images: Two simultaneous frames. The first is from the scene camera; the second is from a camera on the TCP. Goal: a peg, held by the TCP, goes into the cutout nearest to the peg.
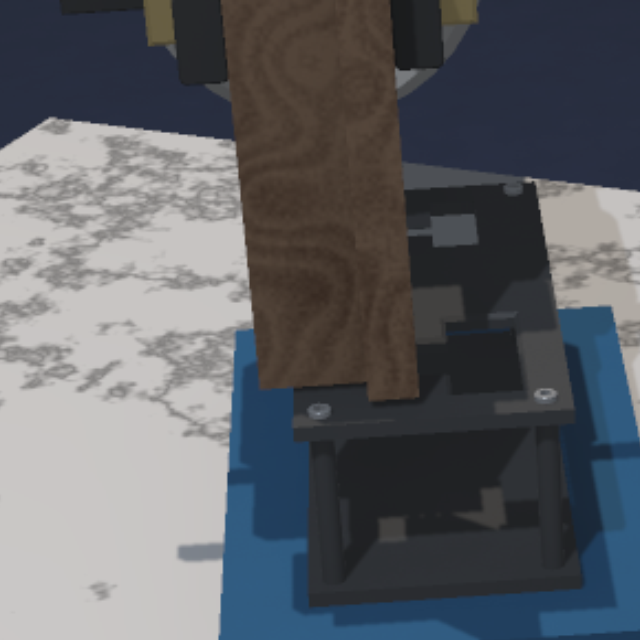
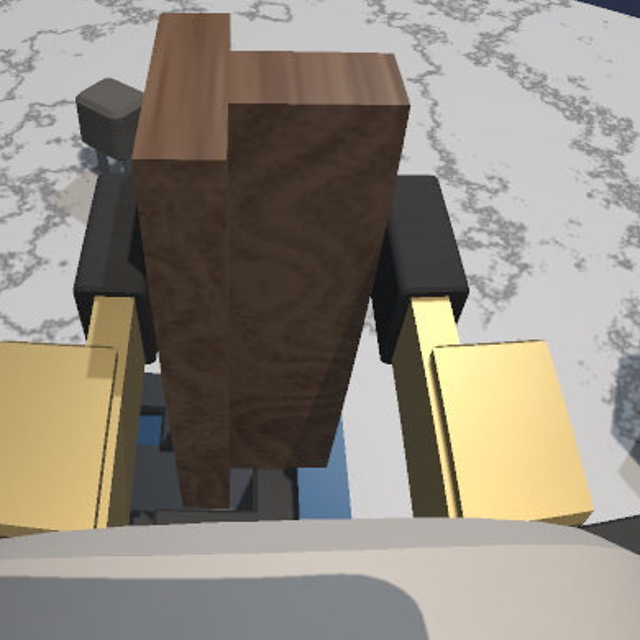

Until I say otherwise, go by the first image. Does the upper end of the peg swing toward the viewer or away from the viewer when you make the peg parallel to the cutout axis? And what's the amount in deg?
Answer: 4 deg toward

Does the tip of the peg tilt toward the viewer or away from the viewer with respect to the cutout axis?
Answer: toward

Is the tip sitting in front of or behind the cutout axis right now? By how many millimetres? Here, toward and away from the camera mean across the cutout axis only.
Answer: 7.8 mm in front

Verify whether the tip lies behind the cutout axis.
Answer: no

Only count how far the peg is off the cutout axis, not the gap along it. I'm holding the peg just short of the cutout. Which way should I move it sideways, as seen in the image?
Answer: Right.

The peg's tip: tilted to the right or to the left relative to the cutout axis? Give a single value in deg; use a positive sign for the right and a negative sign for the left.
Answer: 0
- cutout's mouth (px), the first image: (430, 355)
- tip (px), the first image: (338, 373)
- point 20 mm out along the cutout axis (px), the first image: (425, 268)
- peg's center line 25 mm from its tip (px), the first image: (329, 259)
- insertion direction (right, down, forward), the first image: [0.05, 0.87, 0.50]
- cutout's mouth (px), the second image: (171, 475)
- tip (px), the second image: (256, 445)
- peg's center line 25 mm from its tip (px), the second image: (259, 394)
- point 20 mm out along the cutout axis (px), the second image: (164, 433)
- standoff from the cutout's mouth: 1.1 mm
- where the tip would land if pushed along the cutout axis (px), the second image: (256, 448)
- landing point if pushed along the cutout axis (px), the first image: (339, 378)

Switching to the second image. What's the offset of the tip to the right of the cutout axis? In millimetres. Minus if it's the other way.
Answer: 19.9

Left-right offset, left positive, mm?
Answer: -19.9 mm
